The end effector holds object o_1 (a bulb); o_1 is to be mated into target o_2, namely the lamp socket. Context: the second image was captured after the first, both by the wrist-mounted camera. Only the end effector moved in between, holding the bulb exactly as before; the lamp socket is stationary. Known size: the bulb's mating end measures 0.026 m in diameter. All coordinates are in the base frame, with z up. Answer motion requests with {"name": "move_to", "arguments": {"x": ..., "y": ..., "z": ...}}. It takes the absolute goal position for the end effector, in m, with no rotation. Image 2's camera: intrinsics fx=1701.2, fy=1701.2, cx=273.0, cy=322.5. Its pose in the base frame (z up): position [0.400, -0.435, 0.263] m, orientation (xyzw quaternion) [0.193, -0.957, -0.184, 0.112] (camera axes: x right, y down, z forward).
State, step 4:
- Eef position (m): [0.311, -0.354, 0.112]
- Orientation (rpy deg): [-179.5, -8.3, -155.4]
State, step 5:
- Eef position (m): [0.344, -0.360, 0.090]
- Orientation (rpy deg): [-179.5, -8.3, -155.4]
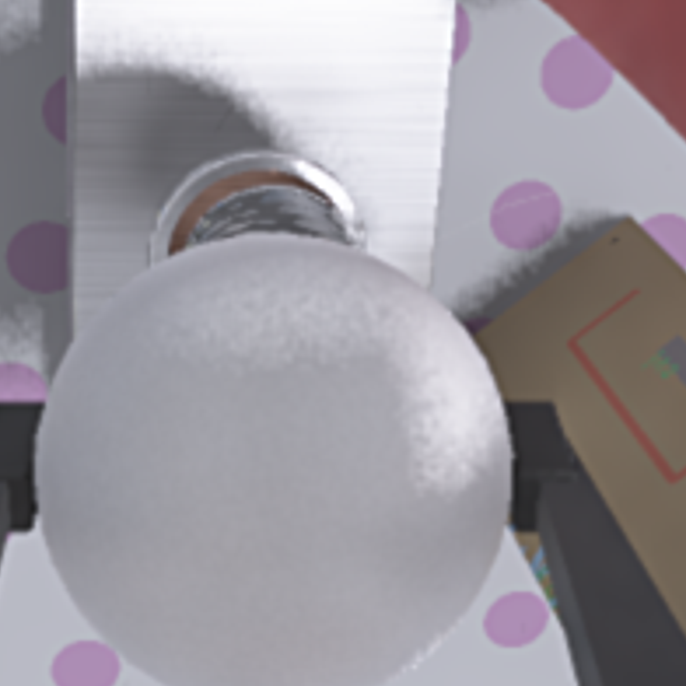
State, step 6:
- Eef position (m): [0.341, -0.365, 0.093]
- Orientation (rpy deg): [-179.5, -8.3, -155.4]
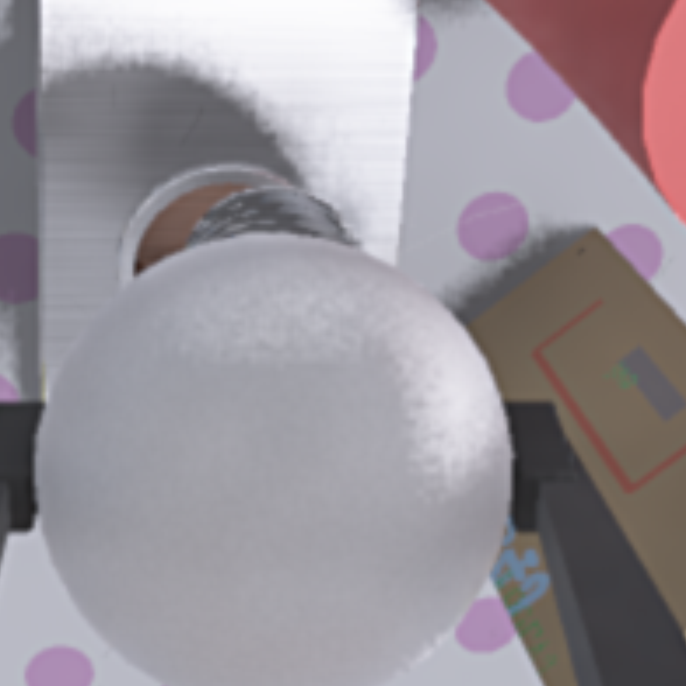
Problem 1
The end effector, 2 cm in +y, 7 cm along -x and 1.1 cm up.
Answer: {"name": "move_to", "arguments": {"x": 0.271, "y": -0.345, "z": 0.104}}
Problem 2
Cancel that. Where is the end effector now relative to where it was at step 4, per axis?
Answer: [0.030, -0.011, -0.019]
